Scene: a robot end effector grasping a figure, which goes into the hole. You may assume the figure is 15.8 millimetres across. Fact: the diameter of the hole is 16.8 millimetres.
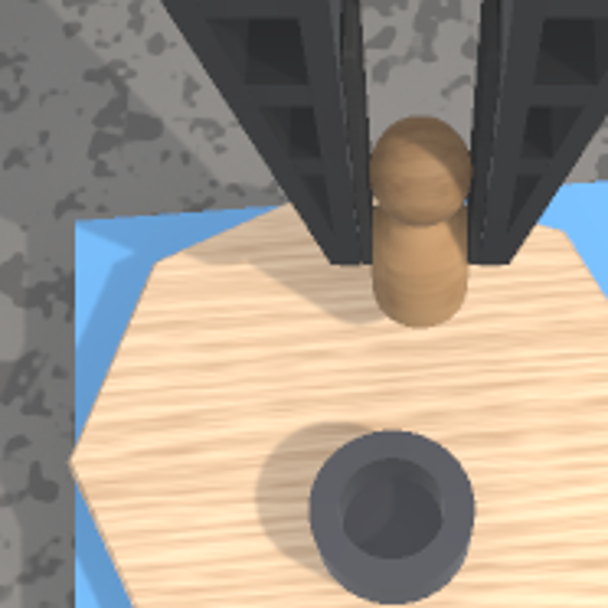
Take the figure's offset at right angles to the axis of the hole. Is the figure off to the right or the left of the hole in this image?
The right

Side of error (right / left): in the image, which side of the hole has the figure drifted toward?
Right

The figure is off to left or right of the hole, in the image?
Right

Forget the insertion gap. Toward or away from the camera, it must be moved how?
Toward the camera

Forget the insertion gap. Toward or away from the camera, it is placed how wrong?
Too far away from the camera

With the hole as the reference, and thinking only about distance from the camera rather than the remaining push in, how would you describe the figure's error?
Further from the camera than the target
